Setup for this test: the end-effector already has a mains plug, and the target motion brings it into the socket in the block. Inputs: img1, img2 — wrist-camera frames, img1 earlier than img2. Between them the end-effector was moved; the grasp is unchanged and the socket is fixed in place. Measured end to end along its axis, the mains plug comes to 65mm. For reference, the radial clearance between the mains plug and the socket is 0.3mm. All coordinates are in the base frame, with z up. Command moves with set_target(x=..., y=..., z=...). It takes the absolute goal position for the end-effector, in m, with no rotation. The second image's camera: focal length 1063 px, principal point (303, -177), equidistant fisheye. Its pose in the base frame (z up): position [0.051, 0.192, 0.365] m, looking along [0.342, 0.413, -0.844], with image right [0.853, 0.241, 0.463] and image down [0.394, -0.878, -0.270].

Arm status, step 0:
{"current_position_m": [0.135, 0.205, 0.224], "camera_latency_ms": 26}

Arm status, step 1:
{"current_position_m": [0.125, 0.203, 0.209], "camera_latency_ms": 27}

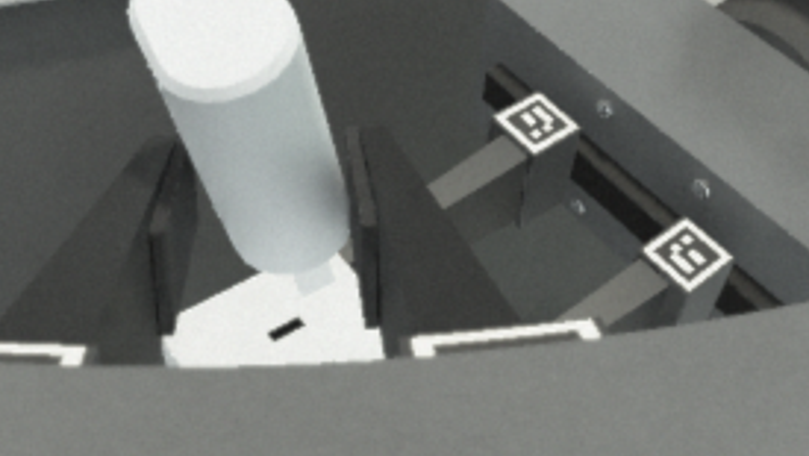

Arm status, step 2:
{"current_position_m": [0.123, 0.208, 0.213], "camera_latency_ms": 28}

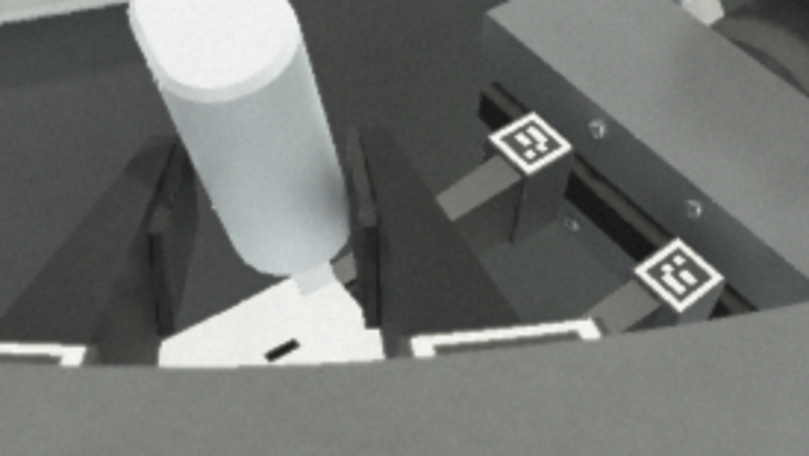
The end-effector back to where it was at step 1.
set_target(x=0.125, y=0.203, z=0.209)
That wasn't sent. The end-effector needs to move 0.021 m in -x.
set_target(x=0.102, y=0.208, z=0.213)
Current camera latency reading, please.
28 ms
